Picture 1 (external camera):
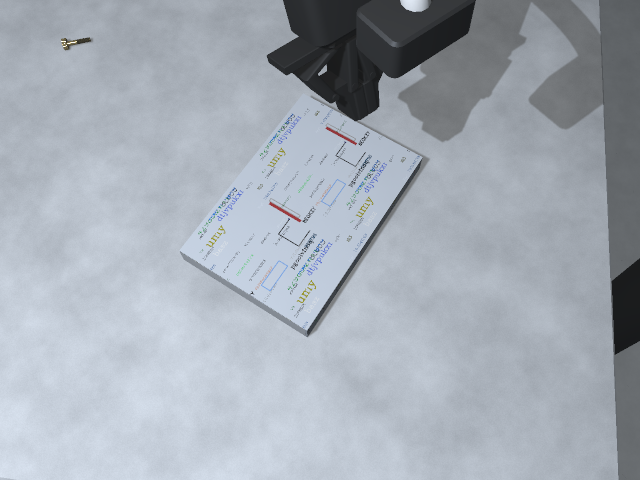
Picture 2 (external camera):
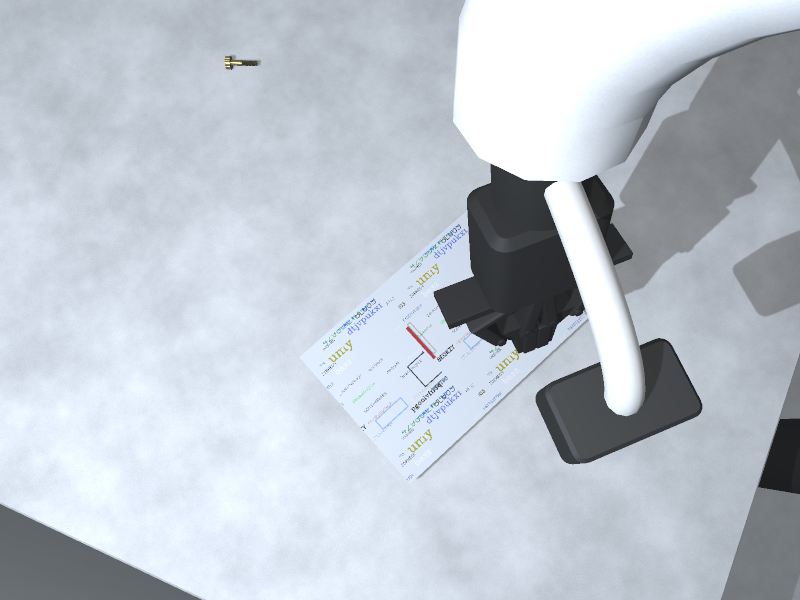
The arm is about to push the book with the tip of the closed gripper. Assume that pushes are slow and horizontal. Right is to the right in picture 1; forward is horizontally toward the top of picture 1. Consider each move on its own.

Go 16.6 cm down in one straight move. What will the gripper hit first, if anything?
The book

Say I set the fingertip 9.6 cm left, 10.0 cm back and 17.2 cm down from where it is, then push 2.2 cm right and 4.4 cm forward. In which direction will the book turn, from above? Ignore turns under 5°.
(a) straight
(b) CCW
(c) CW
a

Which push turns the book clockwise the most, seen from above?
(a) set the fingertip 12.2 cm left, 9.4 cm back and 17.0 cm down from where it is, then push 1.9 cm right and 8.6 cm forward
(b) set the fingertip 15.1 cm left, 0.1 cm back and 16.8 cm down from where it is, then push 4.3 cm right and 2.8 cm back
(a)

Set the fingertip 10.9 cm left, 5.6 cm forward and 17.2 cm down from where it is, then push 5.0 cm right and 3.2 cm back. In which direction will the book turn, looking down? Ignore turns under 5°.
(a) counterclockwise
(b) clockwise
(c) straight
c

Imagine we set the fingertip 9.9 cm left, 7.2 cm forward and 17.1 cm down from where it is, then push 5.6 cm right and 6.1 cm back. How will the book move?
It slides along with almost no turn.
